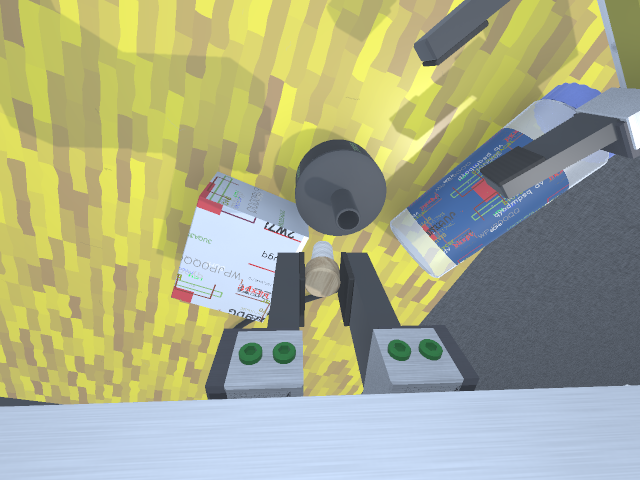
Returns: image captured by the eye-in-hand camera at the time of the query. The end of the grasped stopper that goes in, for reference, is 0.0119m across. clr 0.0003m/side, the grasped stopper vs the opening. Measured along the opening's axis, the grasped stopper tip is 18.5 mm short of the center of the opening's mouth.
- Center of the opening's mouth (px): (348, 220)
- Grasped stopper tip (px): (322, 249)
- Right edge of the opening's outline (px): (358, 218)
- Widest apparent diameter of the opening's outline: 22 px
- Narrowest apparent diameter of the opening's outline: 19 px
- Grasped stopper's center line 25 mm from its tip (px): (321, 277)
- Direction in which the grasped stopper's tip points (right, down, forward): [0.03, -0.50, 0.86]
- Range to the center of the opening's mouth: 16.3 cm
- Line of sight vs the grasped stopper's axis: 32 degrees
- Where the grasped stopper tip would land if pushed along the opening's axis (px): (320, 231)

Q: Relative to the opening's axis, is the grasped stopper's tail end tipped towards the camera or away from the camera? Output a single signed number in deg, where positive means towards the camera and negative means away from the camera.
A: +4

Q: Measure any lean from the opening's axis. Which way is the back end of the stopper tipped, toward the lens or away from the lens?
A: Toward the lens

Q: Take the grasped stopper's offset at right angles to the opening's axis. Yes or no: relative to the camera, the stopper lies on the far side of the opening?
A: Yes

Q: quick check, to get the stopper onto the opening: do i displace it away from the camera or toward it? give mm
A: toward the camera, 3.4 mm

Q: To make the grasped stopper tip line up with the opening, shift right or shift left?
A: Right

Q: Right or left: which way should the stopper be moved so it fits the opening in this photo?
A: right

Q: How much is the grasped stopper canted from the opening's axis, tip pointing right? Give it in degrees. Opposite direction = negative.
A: +4

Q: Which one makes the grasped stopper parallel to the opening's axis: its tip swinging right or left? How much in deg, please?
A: Left, 4 degrees
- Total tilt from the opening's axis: 6 degrees
